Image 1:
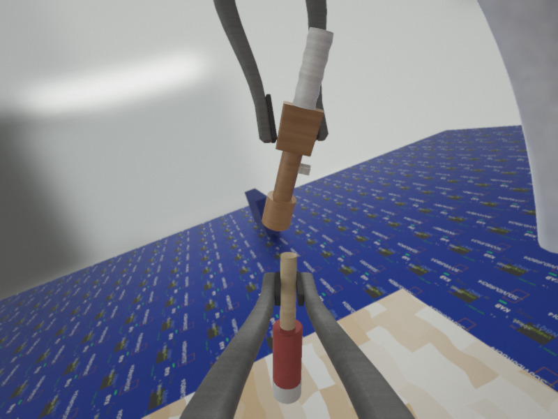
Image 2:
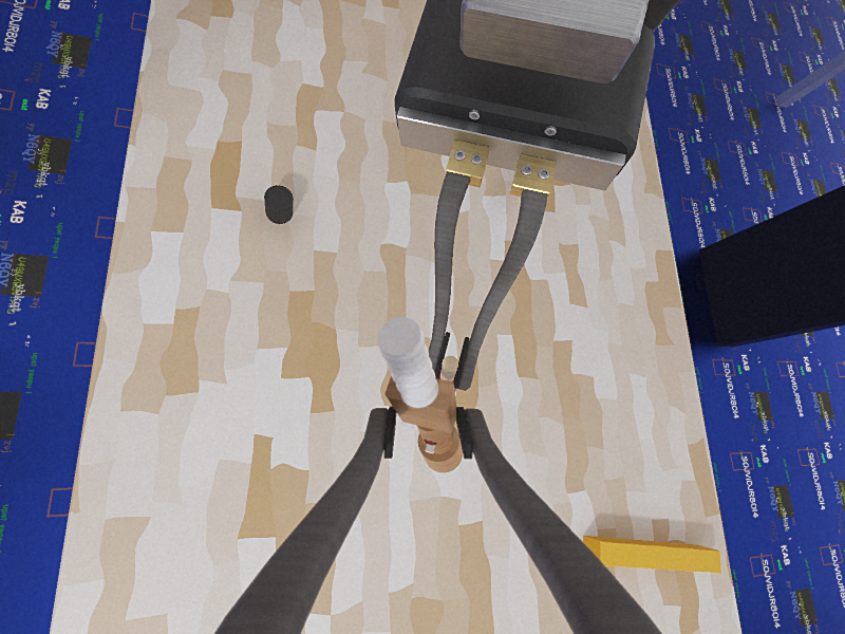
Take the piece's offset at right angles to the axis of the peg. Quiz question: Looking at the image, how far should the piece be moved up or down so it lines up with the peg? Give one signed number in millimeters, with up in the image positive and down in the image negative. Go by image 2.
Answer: +33.9 mm
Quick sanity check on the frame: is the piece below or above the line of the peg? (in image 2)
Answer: Below
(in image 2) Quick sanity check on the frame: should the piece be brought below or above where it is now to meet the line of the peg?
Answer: Above
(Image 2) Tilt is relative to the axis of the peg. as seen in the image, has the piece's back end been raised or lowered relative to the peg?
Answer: it's been raised.
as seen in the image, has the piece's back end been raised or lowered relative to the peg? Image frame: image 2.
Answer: it's been raised.
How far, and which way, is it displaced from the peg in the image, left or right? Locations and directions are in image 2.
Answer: 3.3 mm left
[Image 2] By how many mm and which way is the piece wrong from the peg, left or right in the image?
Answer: 3.3 mm left
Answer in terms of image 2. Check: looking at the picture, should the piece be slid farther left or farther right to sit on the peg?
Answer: Farther right
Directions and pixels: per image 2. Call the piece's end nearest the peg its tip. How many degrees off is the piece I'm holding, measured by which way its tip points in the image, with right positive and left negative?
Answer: 8°
